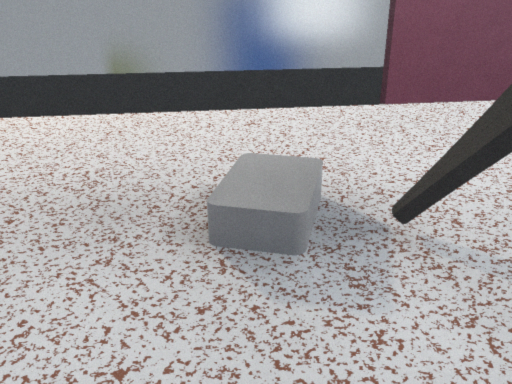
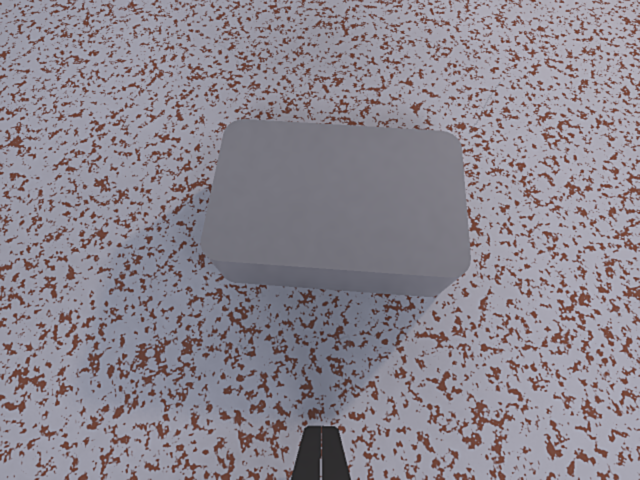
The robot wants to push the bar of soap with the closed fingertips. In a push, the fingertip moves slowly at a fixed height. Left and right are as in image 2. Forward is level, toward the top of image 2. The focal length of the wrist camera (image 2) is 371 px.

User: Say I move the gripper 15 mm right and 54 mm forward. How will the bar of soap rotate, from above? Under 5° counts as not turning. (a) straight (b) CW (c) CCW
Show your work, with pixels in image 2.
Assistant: The push goes from [321, 435] to [367, 252].
In image 2, it goes mostly up.
The center of mass is at [336, 208]. Projected to the push's height, it's at [336, 213].
The push's line passes right of the center of mass.
Pushing up, right of the center of mass, turns it counterclockwise.
Answer: c
